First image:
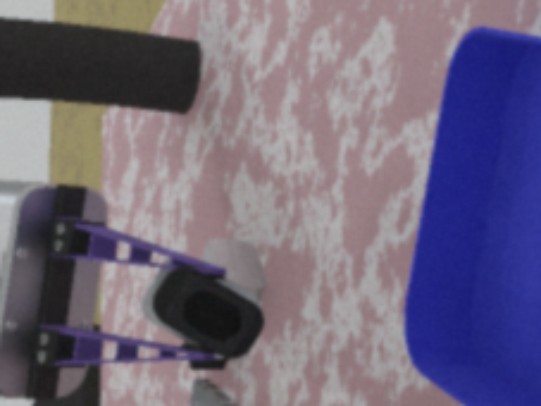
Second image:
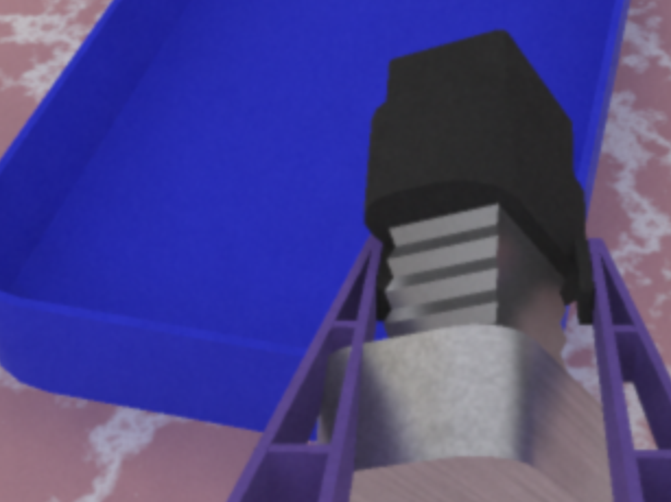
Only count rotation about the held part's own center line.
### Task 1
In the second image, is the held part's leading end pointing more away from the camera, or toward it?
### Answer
away
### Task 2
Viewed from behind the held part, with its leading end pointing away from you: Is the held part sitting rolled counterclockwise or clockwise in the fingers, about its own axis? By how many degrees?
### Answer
26 degrees counterclockwise
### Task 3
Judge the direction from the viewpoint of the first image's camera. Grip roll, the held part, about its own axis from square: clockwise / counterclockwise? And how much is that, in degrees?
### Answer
26 degrees clockwise
